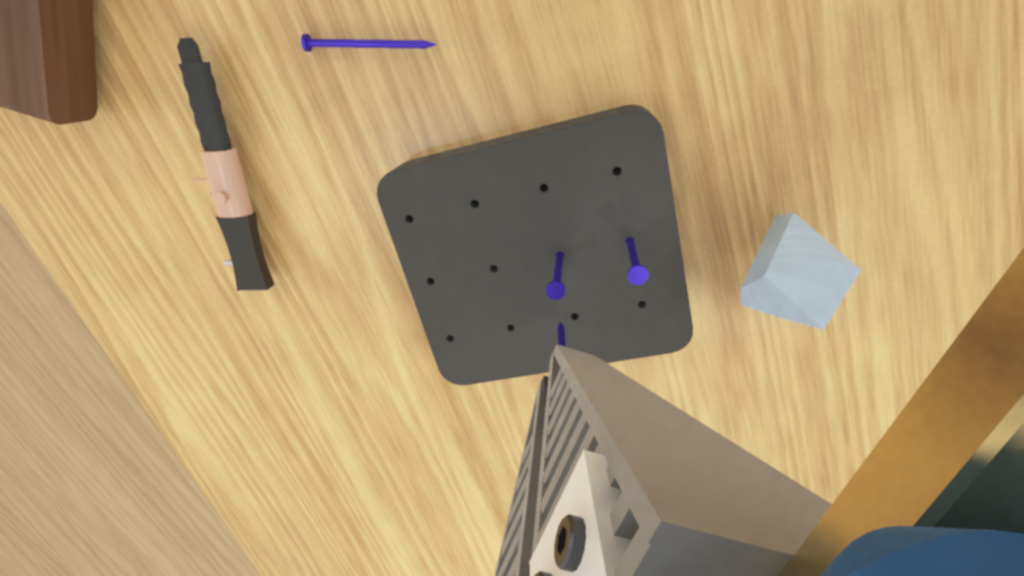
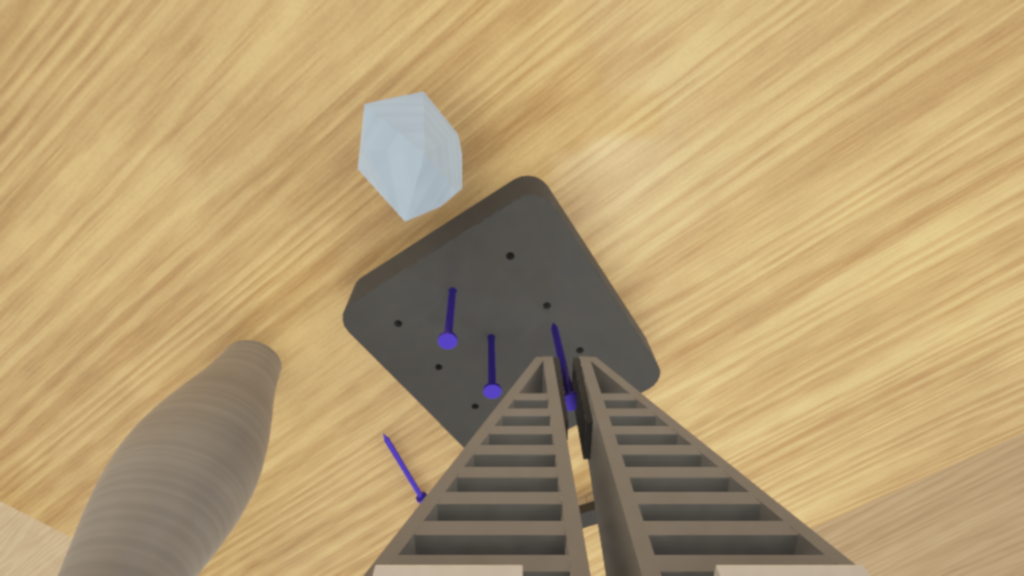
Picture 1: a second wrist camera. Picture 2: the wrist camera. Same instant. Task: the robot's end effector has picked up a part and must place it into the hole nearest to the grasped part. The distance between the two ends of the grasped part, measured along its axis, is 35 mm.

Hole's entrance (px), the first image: [574, 316]
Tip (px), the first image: [560, 322]
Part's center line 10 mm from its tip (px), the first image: [561, 340]
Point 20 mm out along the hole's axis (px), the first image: [573, 353]
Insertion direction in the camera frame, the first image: [0.12, -0.40, 0.91]
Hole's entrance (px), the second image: [546, 305]
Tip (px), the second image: [553, 322]
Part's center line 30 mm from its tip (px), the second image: [568, 387]
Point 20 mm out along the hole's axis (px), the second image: [555, 348]
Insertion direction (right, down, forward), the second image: [-0.05, -0.50, 0.87]
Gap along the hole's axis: 0.33 cm
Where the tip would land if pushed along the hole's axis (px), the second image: [551, 316]
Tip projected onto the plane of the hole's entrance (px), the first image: [561, 316]

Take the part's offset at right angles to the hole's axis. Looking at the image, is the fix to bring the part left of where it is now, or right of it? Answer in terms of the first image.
The fix is to bring it right.

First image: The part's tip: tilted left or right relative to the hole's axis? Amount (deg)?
Left, 4.2°
